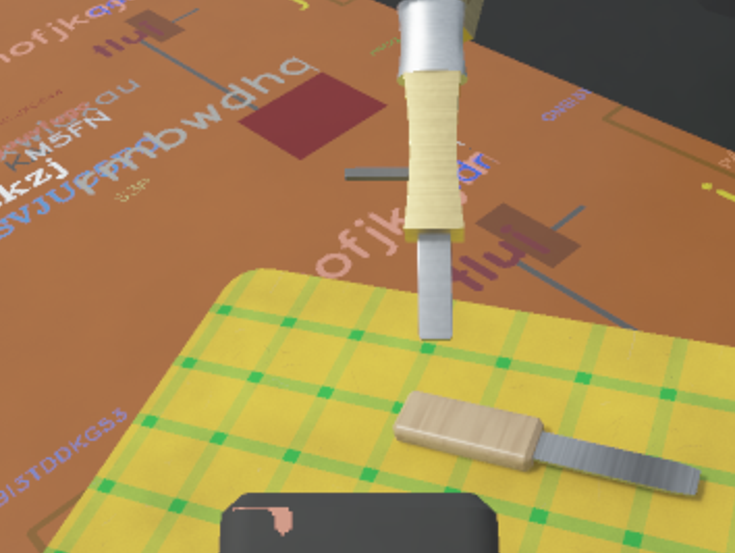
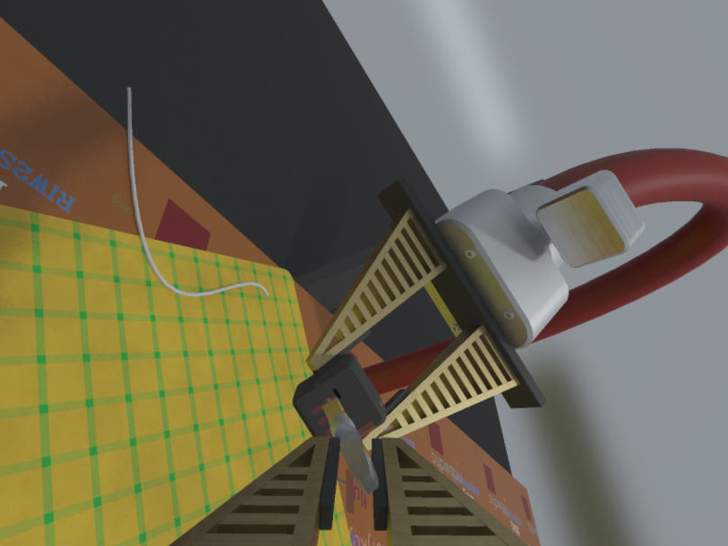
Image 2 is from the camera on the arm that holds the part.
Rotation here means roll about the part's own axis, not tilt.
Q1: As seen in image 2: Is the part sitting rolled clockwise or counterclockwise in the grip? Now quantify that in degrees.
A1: Counterclockwise, 30°
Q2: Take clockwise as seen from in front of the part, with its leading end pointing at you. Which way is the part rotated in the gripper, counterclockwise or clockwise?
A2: Clockwise
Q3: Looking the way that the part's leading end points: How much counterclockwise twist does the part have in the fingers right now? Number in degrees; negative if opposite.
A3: 30
